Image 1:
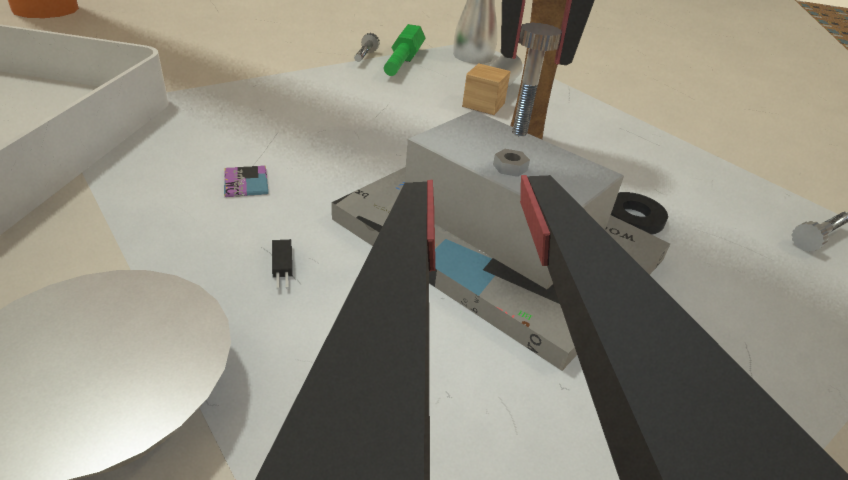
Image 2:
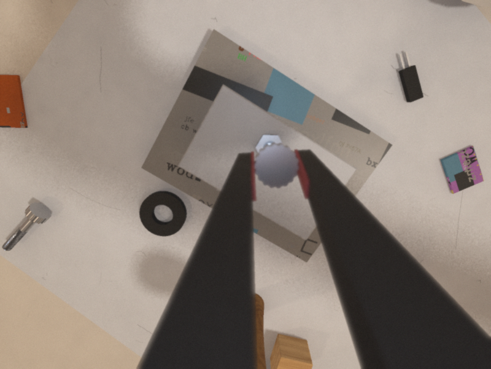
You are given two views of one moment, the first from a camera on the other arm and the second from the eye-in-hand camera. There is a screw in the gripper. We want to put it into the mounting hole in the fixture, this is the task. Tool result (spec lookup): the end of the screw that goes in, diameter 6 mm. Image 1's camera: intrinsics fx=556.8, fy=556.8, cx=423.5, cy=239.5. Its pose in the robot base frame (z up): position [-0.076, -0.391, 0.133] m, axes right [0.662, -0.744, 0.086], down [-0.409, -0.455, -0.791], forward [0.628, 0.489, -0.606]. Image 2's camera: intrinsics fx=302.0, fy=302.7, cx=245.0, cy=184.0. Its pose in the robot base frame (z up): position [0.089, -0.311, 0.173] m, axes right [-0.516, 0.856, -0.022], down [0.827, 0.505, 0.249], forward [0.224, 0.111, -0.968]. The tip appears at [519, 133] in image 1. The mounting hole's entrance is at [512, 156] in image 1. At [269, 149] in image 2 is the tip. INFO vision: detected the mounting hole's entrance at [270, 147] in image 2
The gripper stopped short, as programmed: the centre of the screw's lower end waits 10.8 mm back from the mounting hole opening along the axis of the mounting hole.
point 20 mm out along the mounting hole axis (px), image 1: [522, 110]
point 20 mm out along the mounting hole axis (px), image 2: [272, 154]
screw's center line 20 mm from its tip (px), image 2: [272, 156]
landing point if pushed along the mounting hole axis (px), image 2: [268, 146]
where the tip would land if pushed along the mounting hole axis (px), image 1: [514, 158]
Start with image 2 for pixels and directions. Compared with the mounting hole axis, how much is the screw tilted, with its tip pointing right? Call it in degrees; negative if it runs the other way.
0
